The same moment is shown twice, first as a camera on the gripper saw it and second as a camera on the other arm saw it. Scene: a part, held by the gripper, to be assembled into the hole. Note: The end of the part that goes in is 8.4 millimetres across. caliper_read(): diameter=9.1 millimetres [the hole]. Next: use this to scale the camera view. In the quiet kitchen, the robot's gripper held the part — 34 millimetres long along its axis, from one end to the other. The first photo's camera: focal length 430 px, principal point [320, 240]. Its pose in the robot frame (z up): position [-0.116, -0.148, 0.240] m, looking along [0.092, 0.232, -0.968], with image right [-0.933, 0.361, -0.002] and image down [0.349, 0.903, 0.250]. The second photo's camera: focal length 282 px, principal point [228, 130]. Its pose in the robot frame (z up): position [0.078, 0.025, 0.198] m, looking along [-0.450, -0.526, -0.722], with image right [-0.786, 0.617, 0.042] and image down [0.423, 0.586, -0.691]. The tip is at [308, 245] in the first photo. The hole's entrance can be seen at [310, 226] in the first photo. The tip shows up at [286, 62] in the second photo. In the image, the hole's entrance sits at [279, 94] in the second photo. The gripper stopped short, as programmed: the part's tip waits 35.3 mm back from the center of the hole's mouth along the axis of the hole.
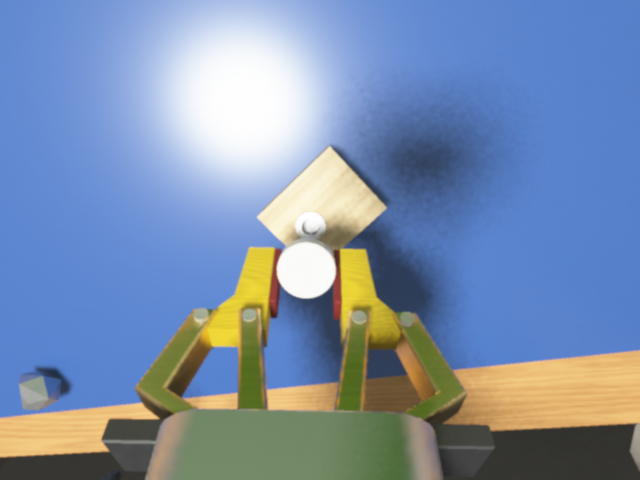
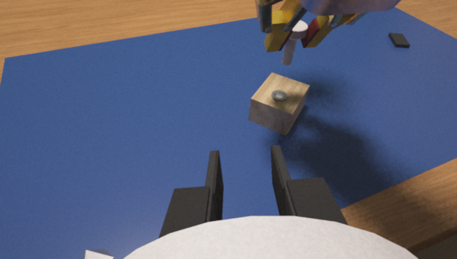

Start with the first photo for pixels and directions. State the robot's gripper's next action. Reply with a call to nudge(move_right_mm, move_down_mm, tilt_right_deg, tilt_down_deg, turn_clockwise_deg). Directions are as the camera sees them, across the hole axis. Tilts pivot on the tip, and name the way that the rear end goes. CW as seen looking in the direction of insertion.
nudge(0.0, -0.1, 0, 0, 0)
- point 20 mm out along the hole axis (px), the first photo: [309, 236]
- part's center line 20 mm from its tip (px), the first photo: [307, 259]
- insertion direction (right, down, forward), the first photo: [0.00, -0.25, 0.97]
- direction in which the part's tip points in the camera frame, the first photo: [0.00, -0.25, 0.97]
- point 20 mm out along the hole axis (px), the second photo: [283, 77]
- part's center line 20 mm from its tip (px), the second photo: [291, 40]
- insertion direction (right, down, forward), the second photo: [-0.04, 0.69, 0.72]
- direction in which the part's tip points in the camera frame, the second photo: [-0.04, 0.69, 0.72]
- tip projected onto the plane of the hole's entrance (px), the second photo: [279, 94]
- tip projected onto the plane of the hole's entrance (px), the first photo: [310, 227]
